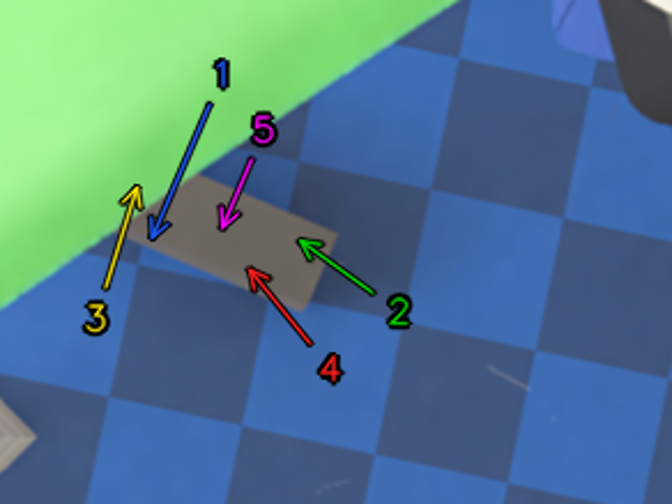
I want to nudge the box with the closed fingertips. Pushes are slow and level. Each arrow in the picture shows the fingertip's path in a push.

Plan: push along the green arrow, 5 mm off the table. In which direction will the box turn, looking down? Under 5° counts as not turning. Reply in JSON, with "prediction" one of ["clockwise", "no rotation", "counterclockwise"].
{"prediction": "counterclockwise"}
